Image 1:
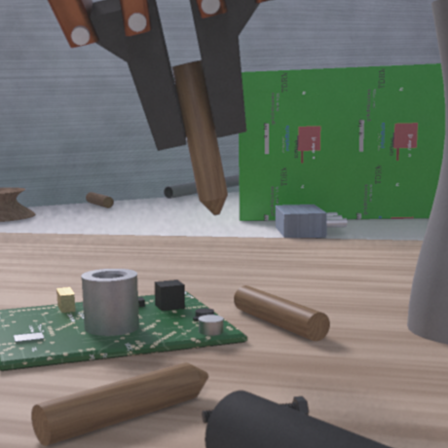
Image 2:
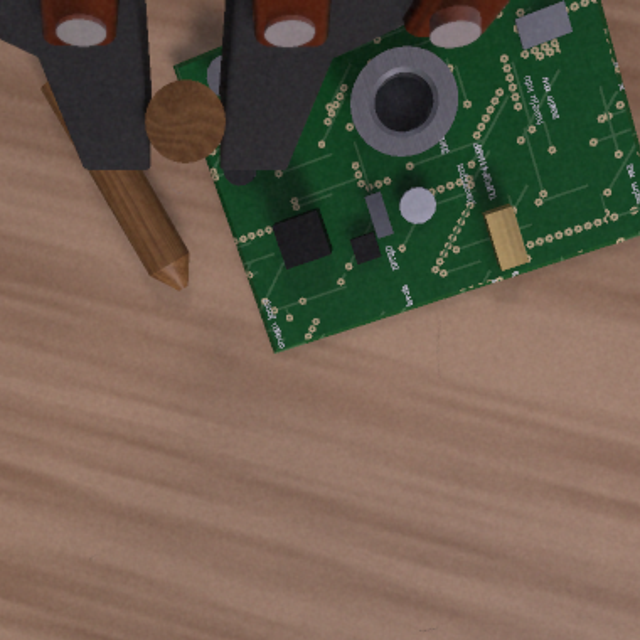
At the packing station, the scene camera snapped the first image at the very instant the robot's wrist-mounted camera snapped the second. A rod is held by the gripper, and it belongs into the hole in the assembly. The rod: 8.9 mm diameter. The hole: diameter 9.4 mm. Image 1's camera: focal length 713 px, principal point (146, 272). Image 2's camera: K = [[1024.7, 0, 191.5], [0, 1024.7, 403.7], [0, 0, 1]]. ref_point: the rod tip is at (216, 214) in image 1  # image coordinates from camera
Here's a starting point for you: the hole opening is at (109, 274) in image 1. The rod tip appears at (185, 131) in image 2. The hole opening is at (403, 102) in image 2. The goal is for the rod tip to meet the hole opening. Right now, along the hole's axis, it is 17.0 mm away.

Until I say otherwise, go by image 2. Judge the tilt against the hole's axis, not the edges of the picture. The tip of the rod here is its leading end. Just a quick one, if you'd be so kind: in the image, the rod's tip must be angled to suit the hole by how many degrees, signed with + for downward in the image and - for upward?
-2°
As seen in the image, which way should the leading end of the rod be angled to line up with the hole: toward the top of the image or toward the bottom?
top
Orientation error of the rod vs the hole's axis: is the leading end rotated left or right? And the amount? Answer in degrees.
10° left
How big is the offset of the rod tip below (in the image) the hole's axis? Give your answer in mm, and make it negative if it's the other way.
+4.6
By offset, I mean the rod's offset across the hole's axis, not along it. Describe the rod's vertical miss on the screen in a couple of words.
Too far down
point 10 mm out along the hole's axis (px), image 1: (107, 242)
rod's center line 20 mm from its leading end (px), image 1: (203, 149)
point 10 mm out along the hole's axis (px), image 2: (405, 100)
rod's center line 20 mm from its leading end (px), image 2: (185, 128)
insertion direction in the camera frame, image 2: [0.17, -0.26, 0.95]
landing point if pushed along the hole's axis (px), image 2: (203, 131)
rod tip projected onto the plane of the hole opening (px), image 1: (217, 269)
